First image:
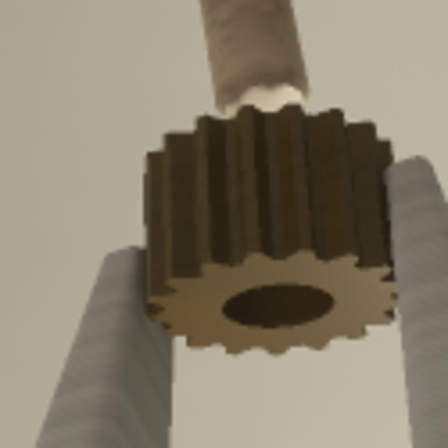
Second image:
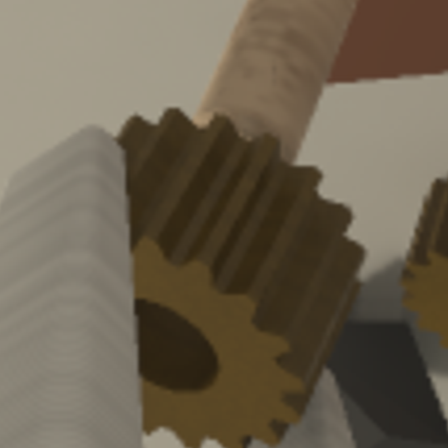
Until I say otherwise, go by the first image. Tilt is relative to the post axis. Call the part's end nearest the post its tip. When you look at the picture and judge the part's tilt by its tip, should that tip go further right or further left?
The tip should go further left.
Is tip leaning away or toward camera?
toward
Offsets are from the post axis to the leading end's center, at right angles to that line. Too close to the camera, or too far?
Too close.
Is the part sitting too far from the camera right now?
No
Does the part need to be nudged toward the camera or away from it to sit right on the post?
Away from it
